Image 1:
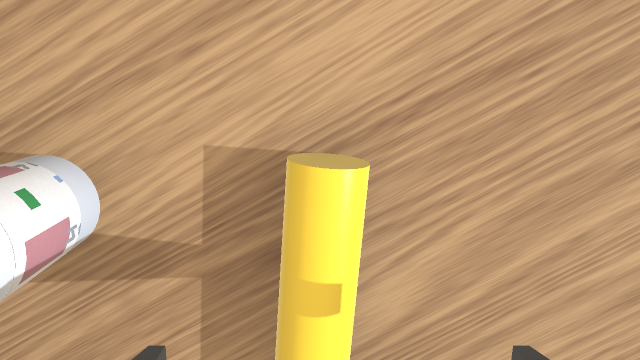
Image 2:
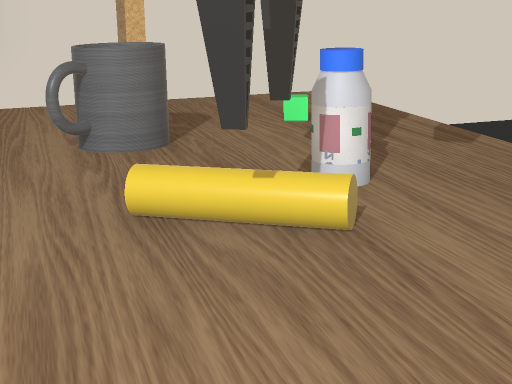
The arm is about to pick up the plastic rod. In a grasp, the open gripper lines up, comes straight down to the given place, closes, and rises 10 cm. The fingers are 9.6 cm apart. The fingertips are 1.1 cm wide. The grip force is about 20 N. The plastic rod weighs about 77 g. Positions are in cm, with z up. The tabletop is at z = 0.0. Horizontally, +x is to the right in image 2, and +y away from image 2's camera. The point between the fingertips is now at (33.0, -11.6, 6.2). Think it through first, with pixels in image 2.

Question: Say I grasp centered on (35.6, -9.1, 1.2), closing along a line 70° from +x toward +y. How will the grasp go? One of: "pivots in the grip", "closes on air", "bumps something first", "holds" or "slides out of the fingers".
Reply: Open fingertips: (278, 214) and (328, 174)
Their height above the table: 1.2 cm
Way in: a finger hits the bottle at (334, 50).
Answer: bumps something first
